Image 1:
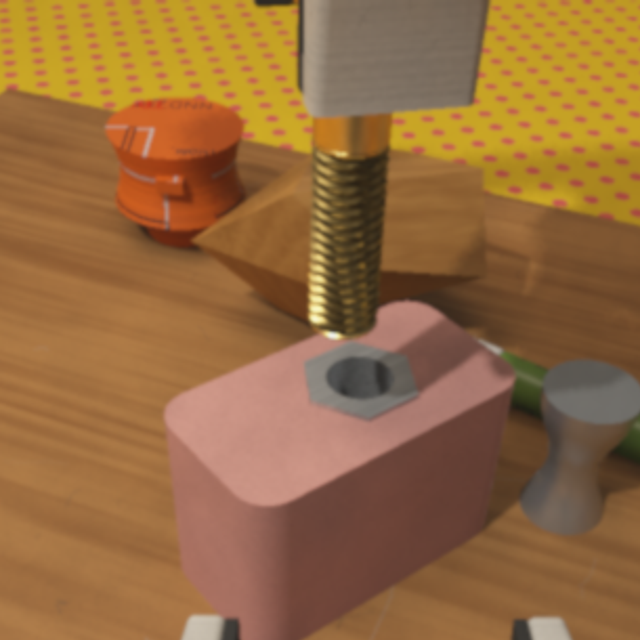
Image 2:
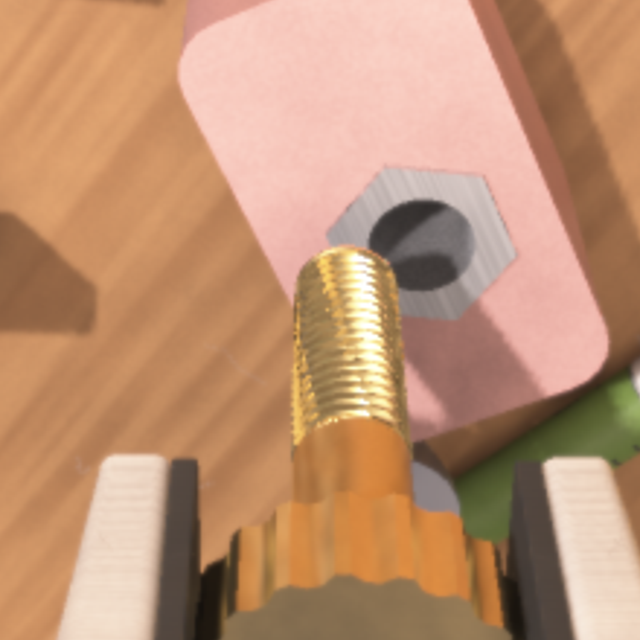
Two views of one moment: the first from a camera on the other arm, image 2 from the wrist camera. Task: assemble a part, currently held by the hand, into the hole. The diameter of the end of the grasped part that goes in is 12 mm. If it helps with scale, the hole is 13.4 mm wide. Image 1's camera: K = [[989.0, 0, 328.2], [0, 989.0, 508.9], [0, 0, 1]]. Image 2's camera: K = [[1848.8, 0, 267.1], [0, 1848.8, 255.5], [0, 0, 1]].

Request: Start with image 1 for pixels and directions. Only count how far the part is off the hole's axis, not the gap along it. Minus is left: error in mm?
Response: -3.7 mm
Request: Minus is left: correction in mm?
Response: 3.7 mm
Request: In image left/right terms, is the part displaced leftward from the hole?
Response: Yes
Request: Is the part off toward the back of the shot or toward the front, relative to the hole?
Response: Toward the front
